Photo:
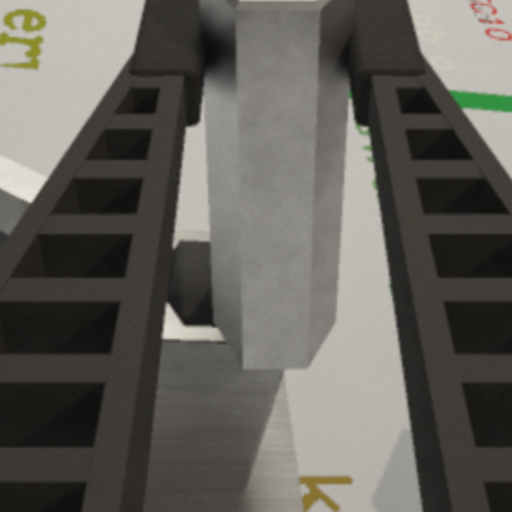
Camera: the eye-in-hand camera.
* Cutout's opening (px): (212, 282)
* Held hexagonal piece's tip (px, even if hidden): (274, 325)
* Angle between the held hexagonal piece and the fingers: 90°
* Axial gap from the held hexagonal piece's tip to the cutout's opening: 5 mm
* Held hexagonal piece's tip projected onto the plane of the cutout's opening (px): (268, 345)
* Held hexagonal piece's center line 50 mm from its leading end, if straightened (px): (343, 101)
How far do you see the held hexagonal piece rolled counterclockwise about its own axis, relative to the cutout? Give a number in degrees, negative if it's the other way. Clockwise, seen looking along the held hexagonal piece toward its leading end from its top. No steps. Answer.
-7
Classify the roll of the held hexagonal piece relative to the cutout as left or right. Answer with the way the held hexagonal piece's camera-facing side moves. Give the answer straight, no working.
Left
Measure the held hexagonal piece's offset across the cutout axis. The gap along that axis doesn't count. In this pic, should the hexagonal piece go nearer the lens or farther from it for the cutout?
Farther
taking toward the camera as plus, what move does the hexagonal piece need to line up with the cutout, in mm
-10 mm
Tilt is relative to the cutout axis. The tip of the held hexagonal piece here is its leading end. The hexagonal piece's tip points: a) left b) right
b
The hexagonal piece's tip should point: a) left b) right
a
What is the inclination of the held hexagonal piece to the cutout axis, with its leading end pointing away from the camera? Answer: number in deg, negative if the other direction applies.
+3
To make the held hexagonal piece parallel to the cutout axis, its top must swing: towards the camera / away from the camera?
Away
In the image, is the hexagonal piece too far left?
No
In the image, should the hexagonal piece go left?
Yes
